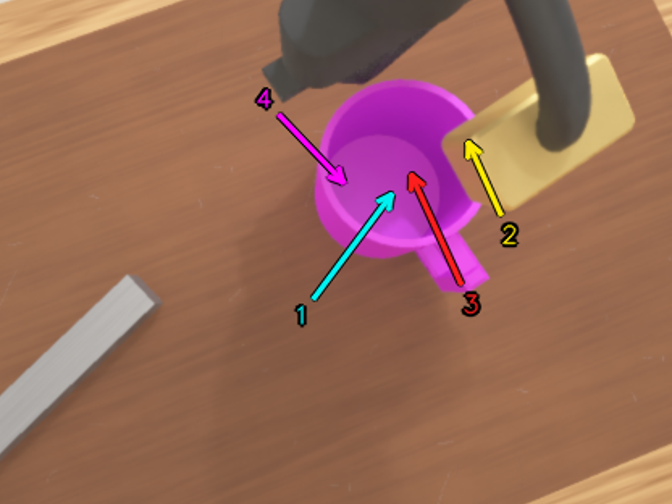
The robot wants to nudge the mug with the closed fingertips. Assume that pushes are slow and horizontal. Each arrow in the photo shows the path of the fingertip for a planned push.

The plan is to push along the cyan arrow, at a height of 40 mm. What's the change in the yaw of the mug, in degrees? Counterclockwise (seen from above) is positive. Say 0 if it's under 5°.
0
